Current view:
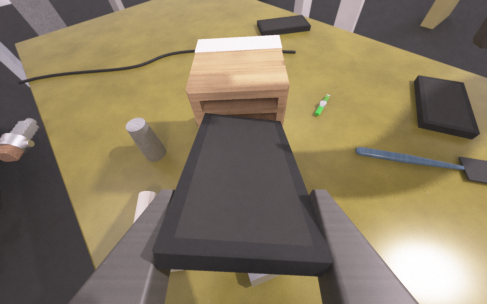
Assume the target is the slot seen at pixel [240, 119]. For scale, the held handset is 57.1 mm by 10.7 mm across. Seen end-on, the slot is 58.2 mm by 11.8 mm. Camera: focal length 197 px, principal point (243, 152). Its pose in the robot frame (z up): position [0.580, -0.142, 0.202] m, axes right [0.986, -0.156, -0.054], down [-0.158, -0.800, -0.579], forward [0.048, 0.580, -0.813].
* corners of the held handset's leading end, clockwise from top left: (206, 113), (279, 121), (276, 132), (205, 124)
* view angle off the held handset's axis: 25.6 deg
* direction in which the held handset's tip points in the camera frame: [-0.01, -0.56, 0.83]
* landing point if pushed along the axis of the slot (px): (242, 114)
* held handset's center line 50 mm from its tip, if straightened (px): (242, 181)
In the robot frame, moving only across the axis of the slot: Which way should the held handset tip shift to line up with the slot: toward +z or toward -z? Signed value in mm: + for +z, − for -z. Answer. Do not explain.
-5.1
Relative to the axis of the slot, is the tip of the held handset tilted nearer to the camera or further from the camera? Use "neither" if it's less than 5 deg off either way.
further
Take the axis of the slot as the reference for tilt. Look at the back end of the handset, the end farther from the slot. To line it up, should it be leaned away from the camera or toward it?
Away
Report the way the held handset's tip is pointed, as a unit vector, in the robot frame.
[0.12, 0.93, -0.35]
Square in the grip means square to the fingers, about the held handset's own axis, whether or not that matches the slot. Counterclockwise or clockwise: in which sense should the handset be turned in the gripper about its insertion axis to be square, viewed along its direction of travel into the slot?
Counterclockwise
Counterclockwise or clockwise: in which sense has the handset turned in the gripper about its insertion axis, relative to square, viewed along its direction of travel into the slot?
Clockwise
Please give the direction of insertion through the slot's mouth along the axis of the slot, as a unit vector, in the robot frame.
[0.16, 0.99, 0.00]
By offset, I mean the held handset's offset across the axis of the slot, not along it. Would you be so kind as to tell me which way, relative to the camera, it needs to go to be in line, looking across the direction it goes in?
Away from the camera
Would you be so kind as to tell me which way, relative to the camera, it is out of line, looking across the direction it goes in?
Toward the camera
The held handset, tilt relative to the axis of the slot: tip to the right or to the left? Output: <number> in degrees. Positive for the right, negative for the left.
-0.2
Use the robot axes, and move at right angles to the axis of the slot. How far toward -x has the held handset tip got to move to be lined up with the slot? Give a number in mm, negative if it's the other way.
1.9
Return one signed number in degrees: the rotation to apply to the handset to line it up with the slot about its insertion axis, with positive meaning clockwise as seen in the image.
-10.2
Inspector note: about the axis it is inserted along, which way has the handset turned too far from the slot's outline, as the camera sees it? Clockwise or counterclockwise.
clockwise
